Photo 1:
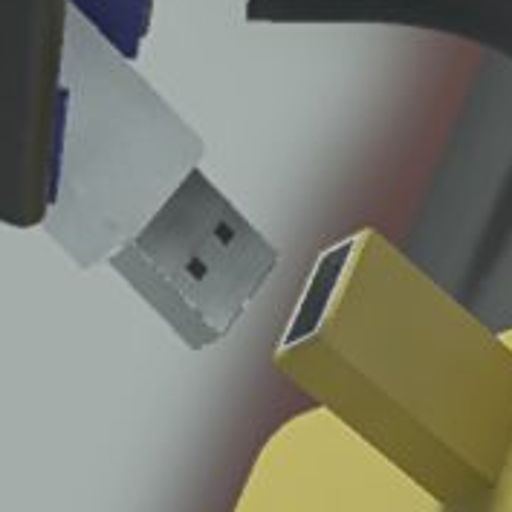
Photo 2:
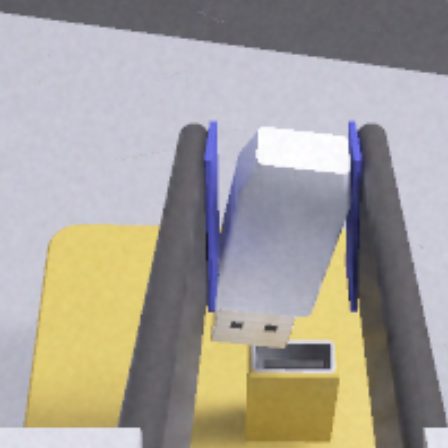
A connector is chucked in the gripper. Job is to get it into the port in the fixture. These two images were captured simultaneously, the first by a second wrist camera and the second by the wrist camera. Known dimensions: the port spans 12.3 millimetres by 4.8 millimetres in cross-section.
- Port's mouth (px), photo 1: (319, 292)
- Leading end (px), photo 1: (238, 303)
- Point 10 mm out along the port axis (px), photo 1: (243, 226)
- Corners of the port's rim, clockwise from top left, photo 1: (323, 256), (355, 238), (315, 331), (282, 347)
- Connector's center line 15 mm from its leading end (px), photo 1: (126, 186)
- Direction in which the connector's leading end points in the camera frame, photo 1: [0.70, 0.71, 0.10]
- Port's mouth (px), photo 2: (293, 356)
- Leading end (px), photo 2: (248, 333)
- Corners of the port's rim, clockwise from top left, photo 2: (256, 343), (331, 344), (332, 370), (255, 369)
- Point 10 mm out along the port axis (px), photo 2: (296, 324)
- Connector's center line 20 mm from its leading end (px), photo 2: (269, 262)
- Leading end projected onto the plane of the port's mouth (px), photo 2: (247, 355)
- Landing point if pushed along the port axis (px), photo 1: (294, 350)
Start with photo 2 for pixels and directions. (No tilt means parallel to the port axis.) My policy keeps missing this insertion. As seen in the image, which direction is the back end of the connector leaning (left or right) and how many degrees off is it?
Right, 7.9 degrees
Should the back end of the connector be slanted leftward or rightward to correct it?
It should be slanted leftward.
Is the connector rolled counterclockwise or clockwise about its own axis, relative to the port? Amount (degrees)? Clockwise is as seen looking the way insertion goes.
0.5 degrees clockwise
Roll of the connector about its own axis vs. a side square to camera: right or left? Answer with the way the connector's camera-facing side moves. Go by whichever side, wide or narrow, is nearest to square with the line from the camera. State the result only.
Right
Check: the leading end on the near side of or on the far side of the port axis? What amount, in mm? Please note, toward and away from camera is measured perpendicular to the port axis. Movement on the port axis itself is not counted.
0.4 mm to the near side
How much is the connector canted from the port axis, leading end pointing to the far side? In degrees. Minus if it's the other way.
-0.8
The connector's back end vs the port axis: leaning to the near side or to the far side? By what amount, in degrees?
0.8 degrees to the far side
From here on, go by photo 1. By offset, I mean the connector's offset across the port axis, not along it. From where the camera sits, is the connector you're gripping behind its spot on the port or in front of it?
In front
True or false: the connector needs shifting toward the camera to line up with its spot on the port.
False
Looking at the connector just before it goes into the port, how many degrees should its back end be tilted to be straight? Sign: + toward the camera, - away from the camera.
+5.5°
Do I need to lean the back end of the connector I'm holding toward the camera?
Yes.
